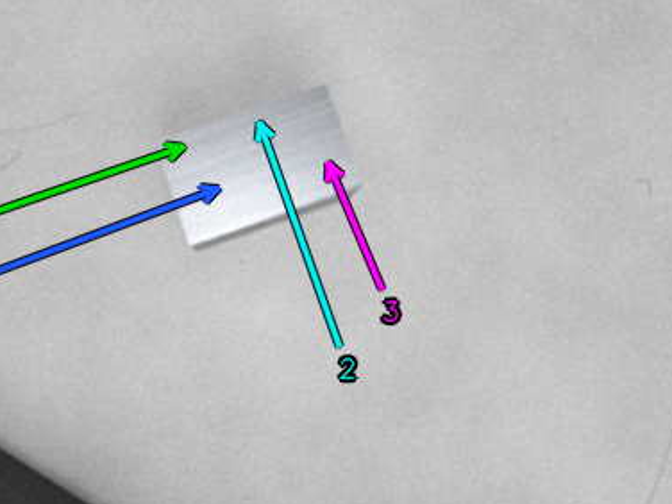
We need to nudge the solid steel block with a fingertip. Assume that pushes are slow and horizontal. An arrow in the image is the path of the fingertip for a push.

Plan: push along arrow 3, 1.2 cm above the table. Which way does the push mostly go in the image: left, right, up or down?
up

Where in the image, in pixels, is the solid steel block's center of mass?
[258, 172]

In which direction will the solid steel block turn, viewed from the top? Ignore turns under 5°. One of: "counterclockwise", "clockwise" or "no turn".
counterclockwise
